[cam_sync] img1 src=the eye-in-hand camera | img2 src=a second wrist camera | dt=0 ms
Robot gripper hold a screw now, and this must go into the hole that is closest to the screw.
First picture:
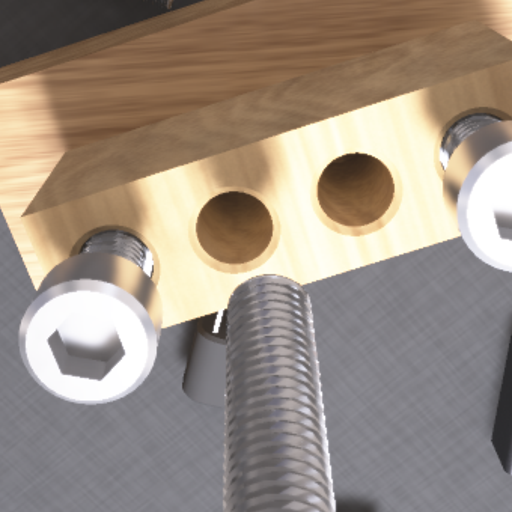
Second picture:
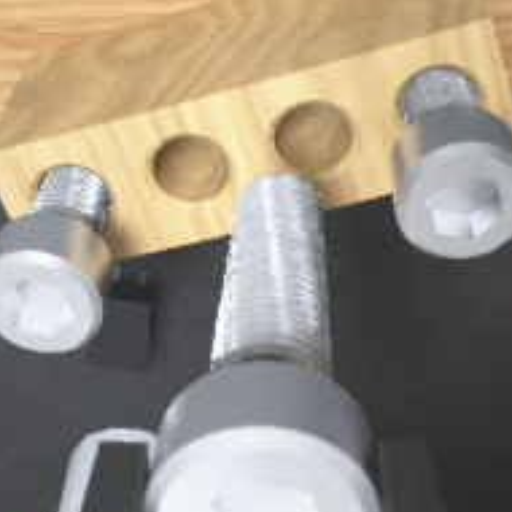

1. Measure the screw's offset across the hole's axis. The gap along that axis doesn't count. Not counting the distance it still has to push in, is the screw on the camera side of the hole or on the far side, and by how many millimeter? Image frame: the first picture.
On the far side, 4.7 mm.
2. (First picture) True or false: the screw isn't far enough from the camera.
False
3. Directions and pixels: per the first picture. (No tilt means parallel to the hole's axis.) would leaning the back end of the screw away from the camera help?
no
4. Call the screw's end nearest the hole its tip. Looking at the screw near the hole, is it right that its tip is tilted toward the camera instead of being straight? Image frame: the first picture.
Yes
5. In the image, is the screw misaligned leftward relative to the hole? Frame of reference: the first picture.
No
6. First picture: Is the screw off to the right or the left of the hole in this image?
The right
